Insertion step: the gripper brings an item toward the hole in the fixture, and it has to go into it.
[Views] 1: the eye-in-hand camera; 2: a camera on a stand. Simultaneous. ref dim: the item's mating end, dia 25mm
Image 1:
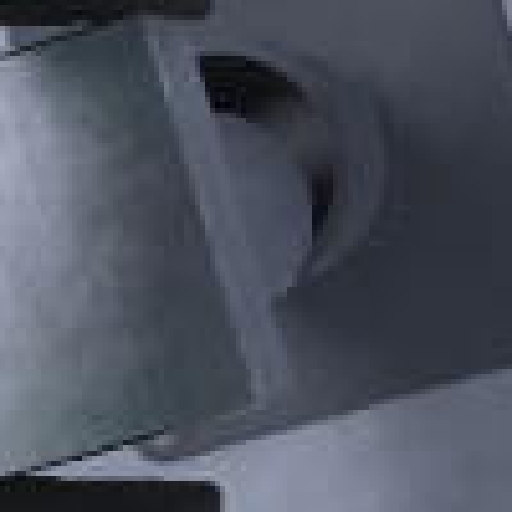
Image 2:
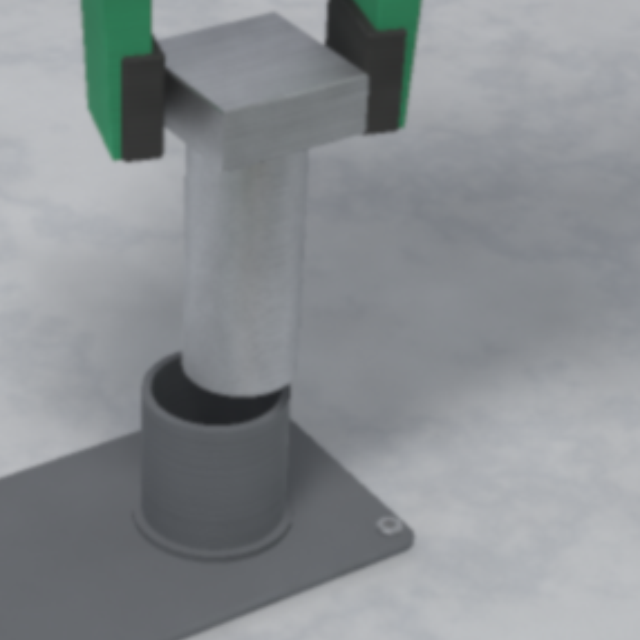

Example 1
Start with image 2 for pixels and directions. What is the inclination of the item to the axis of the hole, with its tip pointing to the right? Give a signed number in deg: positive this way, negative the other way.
0

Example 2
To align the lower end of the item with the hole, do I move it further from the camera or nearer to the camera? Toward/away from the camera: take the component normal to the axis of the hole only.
nearer

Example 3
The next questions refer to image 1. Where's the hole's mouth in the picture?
(218, 171)

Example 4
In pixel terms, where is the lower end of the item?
(208, 217)

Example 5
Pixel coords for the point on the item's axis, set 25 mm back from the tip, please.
(156, 230)

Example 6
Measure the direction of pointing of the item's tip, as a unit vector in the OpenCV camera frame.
[0.22, -0.02, 0.98]

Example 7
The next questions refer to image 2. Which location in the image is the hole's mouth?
(216, 387)

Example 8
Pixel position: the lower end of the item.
(240, 362)

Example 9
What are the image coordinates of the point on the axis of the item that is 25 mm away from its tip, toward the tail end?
(243, 263)

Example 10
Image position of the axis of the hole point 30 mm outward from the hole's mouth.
(219, 269)

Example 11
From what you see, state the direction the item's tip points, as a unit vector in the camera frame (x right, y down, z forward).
[-0.03, 0.84, 0.55]

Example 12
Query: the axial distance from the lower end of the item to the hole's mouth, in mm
5.7

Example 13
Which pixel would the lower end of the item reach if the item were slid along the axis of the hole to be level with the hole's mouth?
(239, 384)

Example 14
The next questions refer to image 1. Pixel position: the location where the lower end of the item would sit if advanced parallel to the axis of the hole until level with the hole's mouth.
(218, 215)

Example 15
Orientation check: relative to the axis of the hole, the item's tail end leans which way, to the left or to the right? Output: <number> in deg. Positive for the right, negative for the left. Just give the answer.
0
